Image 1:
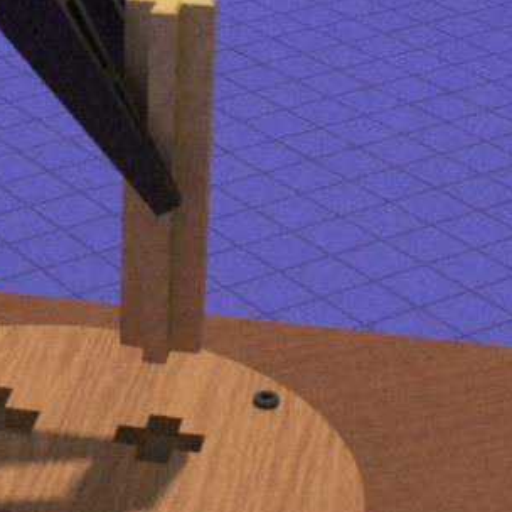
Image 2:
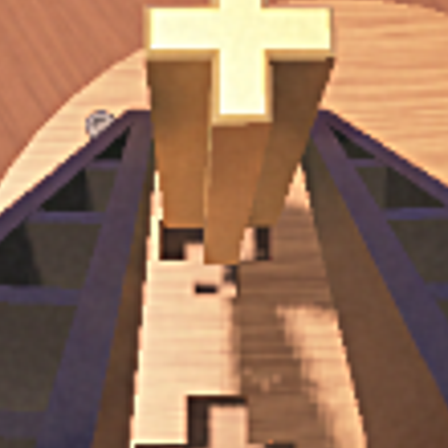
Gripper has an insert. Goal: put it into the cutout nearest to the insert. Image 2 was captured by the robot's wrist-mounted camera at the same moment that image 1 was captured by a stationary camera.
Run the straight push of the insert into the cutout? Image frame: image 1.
Yes. It's lined up and straight, so guide it straight in.

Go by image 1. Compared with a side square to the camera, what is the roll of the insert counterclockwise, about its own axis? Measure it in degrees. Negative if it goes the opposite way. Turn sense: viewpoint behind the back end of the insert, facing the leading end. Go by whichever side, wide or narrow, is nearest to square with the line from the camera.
-10
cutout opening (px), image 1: (158, 438)
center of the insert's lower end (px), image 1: (161, 345)
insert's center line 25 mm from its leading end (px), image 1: (164, 236)
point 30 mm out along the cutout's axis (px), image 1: (162, 313)
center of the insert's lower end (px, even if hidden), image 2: (220, 212)
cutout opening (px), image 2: (215, 240)
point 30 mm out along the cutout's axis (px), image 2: (219, 202)
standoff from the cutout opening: 2.3 cm
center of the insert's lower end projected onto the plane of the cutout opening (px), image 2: (216, 239)
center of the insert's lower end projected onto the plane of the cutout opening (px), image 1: (158, 439)
